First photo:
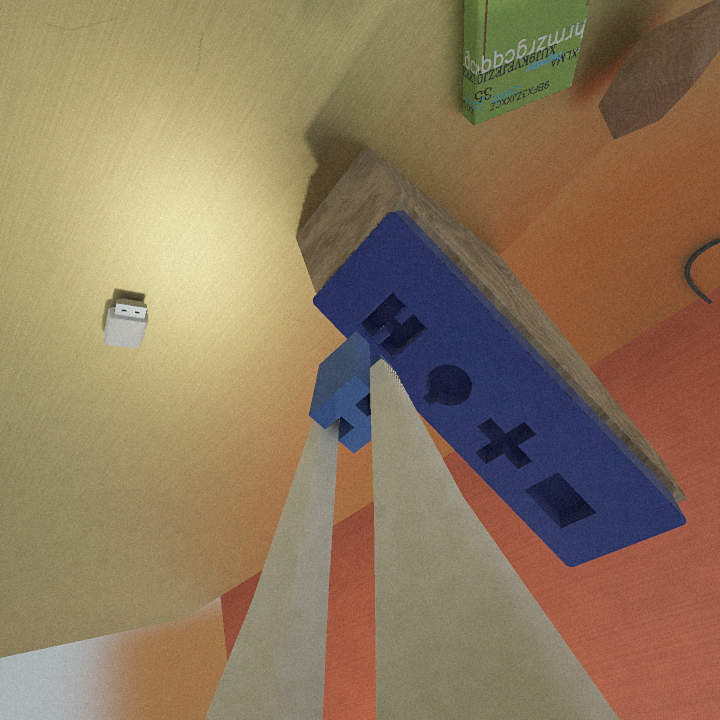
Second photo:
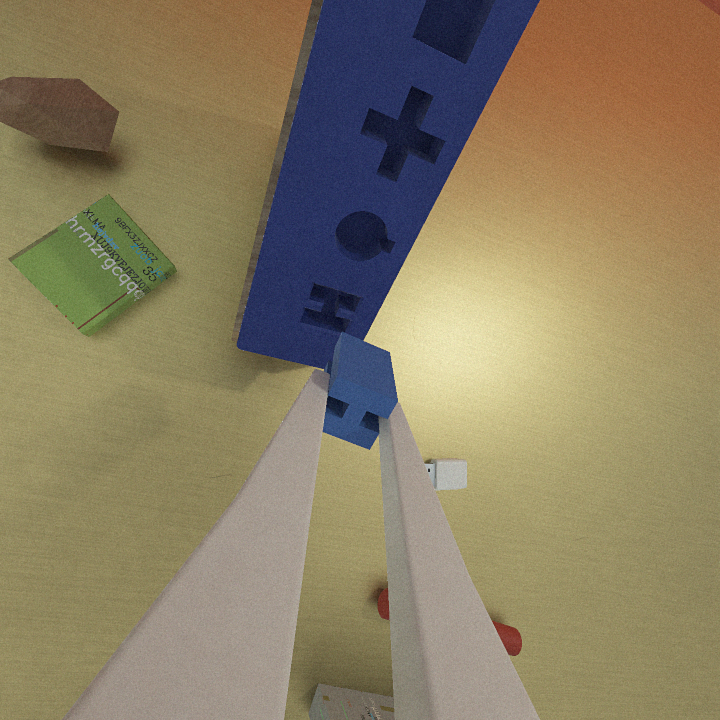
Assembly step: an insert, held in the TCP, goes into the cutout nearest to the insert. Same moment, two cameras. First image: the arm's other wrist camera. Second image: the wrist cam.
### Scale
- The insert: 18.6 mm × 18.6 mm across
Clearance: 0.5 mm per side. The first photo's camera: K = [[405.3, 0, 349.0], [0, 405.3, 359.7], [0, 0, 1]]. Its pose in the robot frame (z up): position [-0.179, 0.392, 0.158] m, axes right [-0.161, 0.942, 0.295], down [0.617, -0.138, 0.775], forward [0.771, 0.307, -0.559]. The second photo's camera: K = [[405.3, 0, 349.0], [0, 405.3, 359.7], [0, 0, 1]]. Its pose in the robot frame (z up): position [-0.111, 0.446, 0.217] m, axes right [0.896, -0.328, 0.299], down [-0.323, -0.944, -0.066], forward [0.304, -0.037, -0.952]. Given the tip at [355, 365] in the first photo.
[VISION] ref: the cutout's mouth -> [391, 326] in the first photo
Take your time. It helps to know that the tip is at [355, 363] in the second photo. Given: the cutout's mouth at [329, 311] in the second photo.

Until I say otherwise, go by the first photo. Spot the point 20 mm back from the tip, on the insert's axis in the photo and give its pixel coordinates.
[355, 392]
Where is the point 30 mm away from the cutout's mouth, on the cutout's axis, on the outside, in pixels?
[371, 351]
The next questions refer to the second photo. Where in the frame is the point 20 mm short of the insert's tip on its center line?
[354, 390]
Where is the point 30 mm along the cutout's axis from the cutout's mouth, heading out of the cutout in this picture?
[331, 361]
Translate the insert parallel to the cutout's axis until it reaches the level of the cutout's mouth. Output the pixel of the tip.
[351, 317]
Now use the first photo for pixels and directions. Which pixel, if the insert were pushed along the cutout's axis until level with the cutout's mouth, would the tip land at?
[376, 340]
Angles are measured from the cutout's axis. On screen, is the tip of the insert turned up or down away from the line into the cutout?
up
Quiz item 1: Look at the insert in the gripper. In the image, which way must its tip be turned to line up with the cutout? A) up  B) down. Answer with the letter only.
B
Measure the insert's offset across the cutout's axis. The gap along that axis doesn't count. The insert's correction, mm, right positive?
6.2 mm
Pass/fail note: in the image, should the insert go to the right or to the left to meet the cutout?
To the right
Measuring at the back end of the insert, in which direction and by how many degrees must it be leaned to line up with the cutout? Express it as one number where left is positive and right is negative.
+18°
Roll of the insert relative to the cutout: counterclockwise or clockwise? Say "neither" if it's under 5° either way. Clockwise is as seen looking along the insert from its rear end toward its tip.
neither
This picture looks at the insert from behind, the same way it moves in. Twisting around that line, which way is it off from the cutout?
Clockwise.
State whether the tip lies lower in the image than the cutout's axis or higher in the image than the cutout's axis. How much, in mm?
6.8 mm lower
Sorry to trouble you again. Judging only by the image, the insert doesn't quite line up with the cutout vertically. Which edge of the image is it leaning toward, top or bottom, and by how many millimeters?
Bottom, 6.8 mm
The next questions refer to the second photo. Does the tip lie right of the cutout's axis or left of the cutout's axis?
Right
